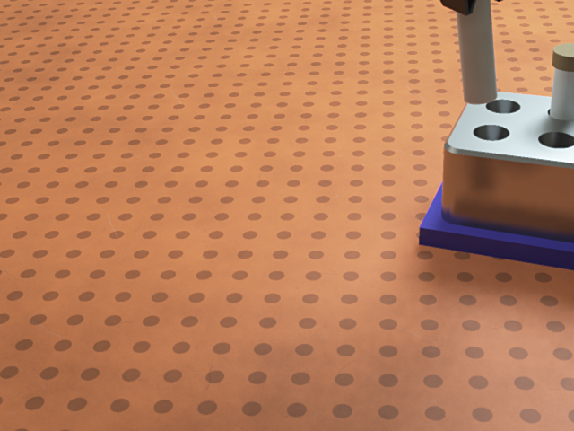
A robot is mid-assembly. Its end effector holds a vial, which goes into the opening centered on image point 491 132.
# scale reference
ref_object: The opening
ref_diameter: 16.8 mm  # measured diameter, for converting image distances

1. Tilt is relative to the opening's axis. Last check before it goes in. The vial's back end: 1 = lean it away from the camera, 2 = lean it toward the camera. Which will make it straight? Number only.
2
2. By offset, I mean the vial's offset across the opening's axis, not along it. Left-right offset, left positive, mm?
5.6 mm
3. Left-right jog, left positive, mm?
-5.6 mm
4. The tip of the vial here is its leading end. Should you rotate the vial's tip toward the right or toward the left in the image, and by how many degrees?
Toward the left, 8°
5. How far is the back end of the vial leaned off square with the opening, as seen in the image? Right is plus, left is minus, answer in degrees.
-8°
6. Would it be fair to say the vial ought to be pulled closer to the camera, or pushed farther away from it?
pushed
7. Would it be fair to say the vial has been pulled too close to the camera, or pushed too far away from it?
pulled
